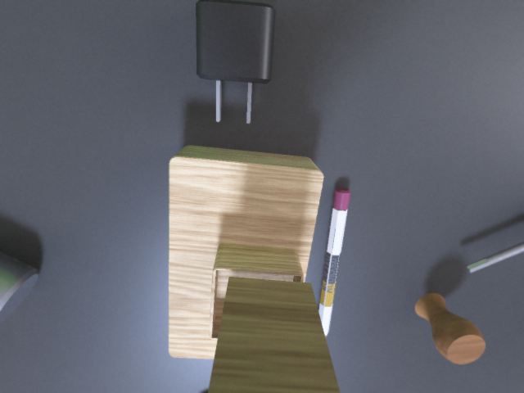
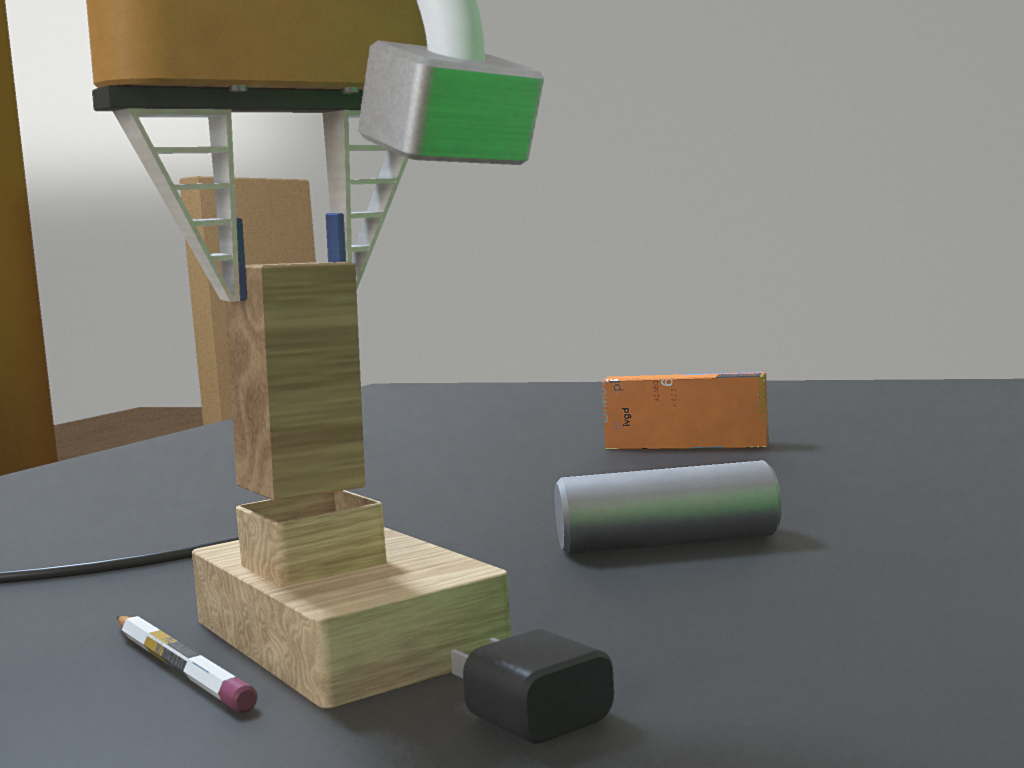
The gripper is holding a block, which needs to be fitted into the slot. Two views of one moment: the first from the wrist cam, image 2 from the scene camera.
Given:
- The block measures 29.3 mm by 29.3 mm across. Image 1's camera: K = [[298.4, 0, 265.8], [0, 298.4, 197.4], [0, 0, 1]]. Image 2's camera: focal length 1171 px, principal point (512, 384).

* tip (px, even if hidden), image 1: (266, 312)
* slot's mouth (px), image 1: (255, 308)
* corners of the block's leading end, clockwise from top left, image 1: (231, 277), (308, 283), (297, 344), (226, 339)
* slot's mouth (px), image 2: (308, 504)
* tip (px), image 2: (300, 487)
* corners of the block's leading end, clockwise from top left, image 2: (239, 486), (322, 474), (362, 487), (275, 501)
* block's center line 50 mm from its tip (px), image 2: (291, 323)
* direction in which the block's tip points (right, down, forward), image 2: [0.03, 0.99, 0.12]
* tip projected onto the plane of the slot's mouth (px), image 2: (302, 508)
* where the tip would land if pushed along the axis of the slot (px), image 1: (265, 300)
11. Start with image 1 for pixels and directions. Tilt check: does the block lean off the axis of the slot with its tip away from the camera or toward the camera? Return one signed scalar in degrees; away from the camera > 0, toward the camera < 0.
1
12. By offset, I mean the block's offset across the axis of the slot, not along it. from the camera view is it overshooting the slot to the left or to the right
to the right
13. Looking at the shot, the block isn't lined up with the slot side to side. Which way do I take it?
Left
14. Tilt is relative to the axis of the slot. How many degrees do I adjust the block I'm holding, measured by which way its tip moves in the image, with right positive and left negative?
-2°
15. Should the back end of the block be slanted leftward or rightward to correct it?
It should be slanted rightward.
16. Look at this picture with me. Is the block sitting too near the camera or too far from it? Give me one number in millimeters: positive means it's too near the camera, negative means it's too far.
+3 mm
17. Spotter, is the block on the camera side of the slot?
Yes
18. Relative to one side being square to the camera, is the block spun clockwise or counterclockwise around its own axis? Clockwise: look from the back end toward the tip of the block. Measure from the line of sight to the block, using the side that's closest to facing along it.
clockwise
